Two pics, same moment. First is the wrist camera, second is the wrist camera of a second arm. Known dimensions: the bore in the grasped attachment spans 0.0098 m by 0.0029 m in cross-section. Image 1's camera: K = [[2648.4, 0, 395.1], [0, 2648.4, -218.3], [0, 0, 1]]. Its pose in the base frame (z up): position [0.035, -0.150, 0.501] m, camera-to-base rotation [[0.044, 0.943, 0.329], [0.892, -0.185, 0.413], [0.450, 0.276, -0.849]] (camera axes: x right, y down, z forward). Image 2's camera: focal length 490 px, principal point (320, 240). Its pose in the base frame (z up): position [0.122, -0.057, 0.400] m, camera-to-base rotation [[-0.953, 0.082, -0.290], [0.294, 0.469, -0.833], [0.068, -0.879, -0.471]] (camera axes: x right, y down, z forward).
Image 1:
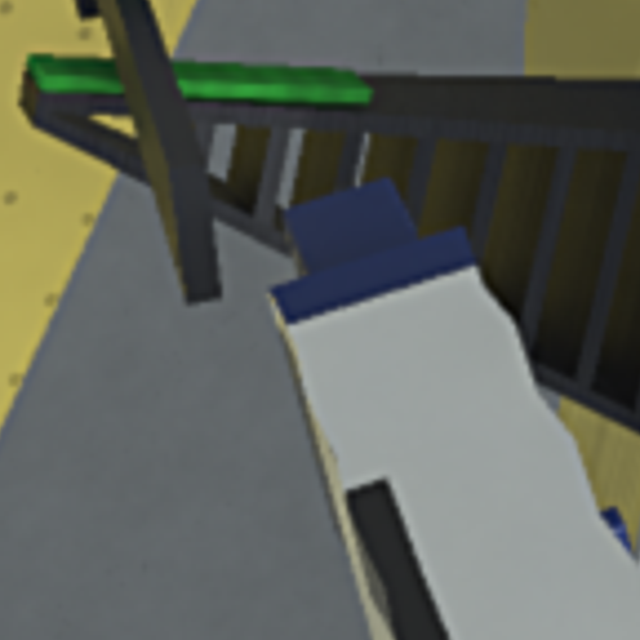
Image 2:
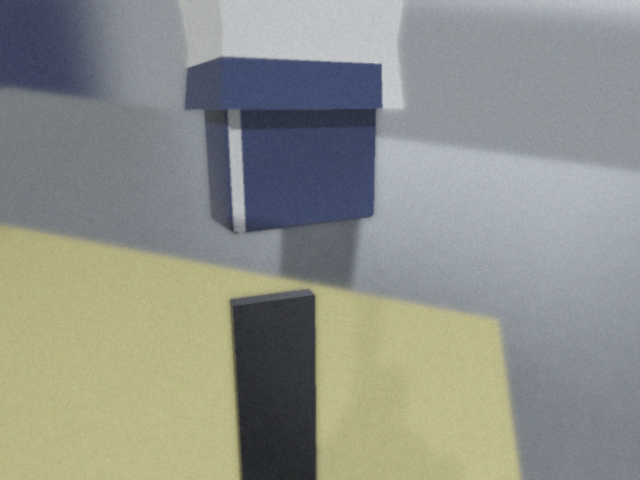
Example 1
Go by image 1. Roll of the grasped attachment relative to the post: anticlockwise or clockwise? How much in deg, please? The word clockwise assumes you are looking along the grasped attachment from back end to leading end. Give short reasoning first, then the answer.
Across its leading end, its midline runs from (306, 309) to (415, 275)
Matched to the post, that would run from (304, 303) to (416, 281)
So it's rolled about 8° anticlockwise
=> Anticlockwise, 8°
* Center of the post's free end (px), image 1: (196, 234)
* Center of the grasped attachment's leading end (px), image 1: (361, 292)
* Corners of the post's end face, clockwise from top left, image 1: (168, 169), (206, 162), (223, 298), (186, 305)
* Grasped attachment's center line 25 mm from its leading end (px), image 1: (469, 549)
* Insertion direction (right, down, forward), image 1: [-0.22, -0.31, 0.92]
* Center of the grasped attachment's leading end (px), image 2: (293, 219)
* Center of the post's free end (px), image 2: (272, 296)
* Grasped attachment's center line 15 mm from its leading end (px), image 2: (289, 39)
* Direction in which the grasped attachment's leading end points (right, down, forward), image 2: [0.01, 0.97, 0.25]
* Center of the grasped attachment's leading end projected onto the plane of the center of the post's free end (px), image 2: (295, 324)
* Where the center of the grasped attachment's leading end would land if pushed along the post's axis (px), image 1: (325, 208)
